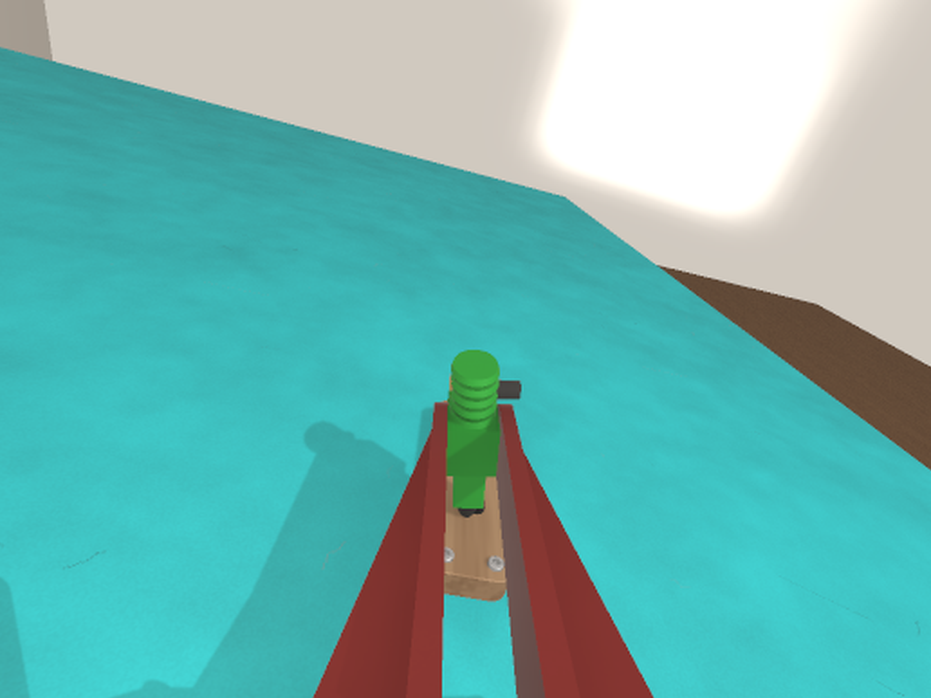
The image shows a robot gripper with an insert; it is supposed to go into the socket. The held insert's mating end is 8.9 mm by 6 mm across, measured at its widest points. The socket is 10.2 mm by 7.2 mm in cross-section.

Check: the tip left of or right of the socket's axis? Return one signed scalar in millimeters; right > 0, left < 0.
-1.4

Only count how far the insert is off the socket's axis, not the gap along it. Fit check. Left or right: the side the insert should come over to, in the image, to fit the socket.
Right

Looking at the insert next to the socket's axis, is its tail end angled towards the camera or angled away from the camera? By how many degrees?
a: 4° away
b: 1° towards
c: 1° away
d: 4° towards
d

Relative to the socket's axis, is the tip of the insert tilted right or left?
Right

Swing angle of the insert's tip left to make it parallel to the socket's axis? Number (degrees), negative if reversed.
+11

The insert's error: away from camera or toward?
Toward the camera.

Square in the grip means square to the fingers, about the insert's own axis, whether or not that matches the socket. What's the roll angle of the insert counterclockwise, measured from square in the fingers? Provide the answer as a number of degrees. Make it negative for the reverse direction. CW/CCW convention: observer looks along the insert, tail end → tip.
0

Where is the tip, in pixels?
[466, 510]

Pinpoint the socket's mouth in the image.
[473, 502]

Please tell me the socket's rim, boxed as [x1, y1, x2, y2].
[462, 491, 484, 514]

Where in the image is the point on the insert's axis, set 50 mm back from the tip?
[475, 368]

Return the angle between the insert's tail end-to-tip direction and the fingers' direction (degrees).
90°

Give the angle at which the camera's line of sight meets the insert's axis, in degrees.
45°

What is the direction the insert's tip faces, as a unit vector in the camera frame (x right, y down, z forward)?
[-0.04, 0.84, 0.54]

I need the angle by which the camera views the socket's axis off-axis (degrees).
49°

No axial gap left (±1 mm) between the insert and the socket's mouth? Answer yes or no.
Yes

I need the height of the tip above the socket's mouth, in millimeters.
0.6 mm

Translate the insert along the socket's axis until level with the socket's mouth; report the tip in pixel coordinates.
[465, 511]

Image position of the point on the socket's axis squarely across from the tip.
[474, 501]

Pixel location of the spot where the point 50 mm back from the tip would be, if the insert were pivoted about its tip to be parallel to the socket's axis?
[514, 371]
